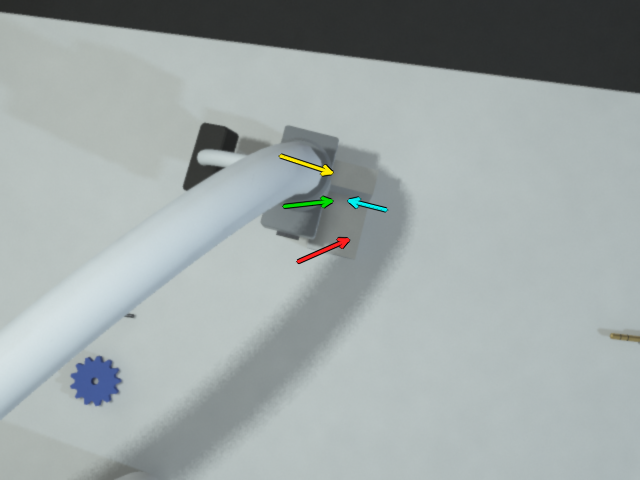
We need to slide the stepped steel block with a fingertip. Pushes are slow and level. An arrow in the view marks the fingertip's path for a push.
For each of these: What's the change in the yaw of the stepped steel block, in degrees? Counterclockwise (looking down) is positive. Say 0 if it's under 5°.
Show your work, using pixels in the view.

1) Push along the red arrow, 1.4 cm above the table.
Center of mass: [344, 198]
Path: [298, 261] to [347, 239]
Looking along the push, its line passes 3.9 cm right of the center of mass.
Pushing on the right turns it counterclockwise.
Answer: 21
